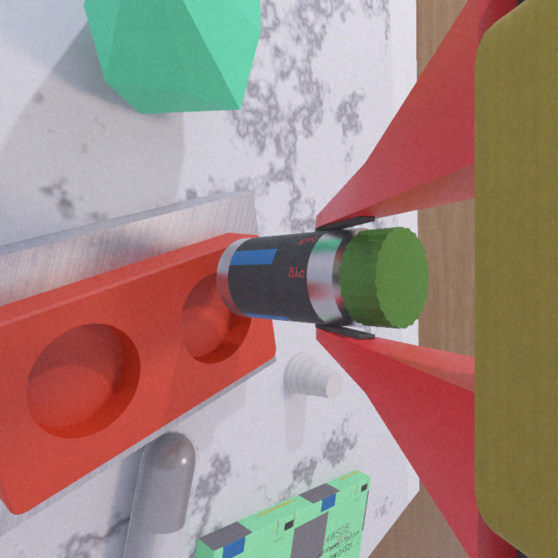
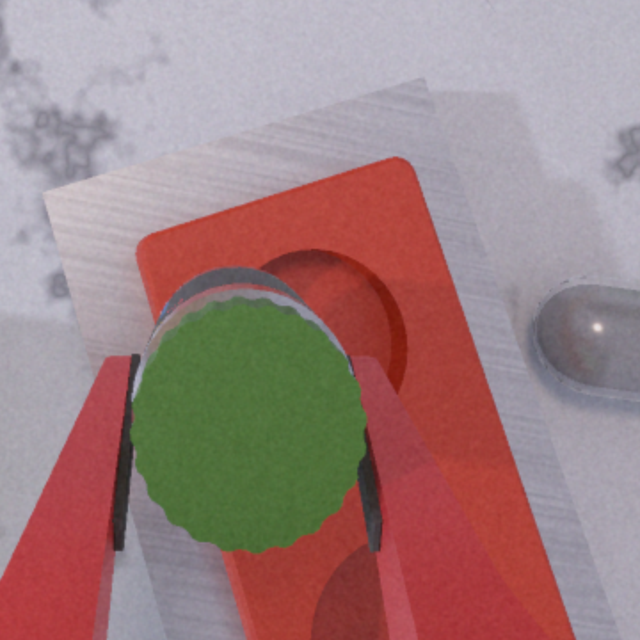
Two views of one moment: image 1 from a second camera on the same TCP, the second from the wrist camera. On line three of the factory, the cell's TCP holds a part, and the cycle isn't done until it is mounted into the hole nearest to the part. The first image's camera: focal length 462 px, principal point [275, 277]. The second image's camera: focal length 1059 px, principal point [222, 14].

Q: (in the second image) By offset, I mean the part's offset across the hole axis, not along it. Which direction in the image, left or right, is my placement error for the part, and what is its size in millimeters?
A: Left, 19 mm
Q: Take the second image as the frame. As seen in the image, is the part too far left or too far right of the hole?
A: Too far left
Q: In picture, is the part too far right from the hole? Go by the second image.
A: No
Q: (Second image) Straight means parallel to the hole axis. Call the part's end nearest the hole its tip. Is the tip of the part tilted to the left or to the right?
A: The tip is tilted to the right.
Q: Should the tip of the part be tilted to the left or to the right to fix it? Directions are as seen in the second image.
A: The tip should be tilted to the left.
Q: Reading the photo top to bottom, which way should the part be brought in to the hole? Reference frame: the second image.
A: Toward the bottom
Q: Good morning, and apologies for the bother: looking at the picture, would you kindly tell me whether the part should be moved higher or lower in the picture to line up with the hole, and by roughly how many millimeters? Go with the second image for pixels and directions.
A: Lower, by 1 mm
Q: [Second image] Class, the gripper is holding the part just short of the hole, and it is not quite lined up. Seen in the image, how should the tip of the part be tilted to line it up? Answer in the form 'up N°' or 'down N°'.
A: down 3°
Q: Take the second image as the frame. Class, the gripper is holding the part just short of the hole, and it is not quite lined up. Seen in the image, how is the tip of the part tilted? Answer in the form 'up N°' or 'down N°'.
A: up 3°
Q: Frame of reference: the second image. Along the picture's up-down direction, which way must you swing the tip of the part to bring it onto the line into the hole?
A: Downward
